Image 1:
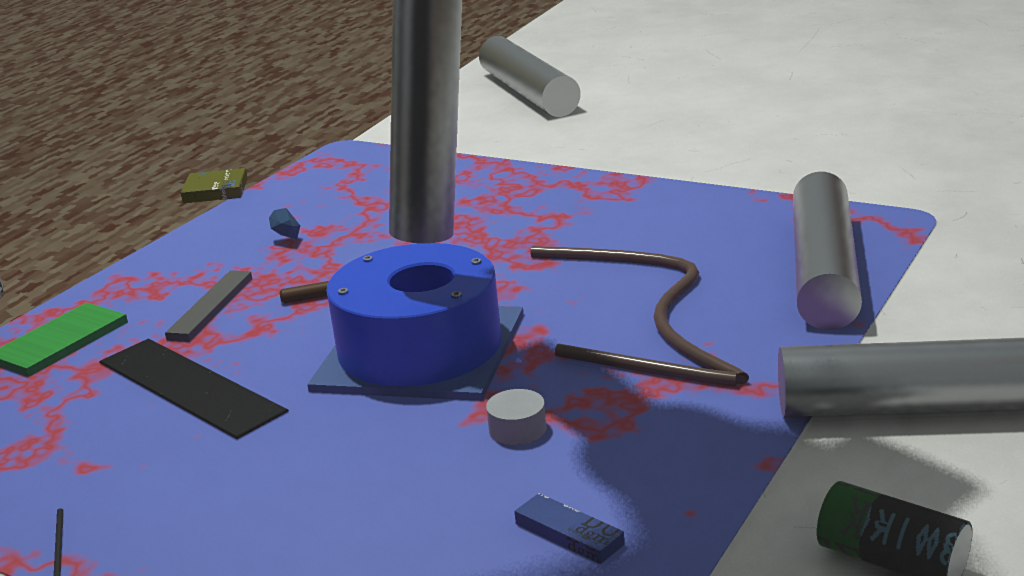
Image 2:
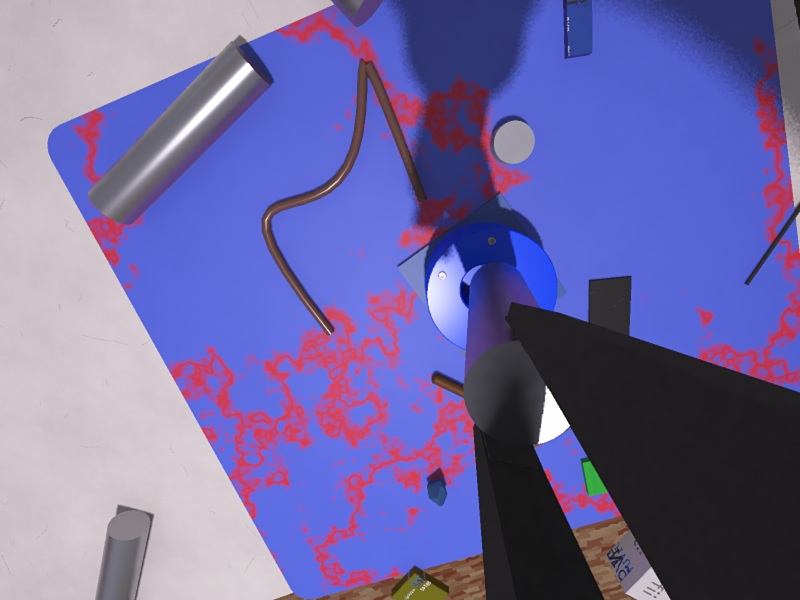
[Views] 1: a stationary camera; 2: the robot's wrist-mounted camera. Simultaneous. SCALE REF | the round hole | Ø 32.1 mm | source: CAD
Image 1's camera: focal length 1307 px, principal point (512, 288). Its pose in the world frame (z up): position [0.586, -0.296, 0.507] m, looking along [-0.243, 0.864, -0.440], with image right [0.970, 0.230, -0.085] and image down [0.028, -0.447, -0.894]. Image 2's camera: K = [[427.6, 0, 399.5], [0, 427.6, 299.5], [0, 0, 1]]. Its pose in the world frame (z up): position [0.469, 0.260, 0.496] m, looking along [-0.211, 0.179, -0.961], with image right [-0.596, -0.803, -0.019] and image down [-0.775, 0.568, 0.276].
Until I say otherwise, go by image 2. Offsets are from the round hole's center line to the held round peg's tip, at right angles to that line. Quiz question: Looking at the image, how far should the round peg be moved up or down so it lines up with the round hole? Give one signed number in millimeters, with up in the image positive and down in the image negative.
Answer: -7.2 mm
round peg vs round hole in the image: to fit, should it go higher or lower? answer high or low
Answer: low
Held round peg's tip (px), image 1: (421, 232)
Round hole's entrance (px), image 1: (421, 276)
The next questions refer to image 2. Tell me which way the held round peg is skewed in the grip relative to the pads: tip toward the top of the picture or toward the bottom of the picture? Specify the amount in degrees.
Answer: 0.0°
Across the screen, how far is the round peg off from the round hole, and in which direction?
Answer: 1.4 mm to the right
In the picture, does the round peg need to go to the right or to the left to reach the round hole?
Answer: It needs to go to the left.
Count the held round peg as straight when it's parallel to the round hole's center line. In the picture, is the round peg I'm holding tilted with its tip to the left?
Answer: No
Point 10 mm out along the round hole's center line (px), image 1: (418, 258)
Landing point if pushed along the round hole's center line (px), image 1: (427, 281)
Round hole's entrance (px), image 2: (485, 289)
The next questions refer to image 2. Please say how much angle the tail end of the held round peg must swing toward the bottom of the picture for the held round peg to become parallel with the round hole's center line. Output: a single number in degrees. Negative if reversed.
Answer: 1.9
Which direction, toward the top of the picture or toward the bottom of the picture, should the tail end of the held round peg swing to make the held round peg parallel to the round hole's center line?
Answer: Down
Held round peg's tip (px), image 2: (497, 288)
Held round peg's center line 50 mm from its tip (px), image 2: (502, 311)
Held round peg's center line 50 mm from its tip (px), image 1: (424, 132)
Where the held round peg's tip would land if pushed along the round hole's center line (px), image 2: (488, 278)
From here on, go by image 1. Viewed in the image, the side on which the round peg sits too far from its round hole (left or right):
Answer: Right
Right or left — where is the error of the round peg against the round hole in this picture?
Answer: Right
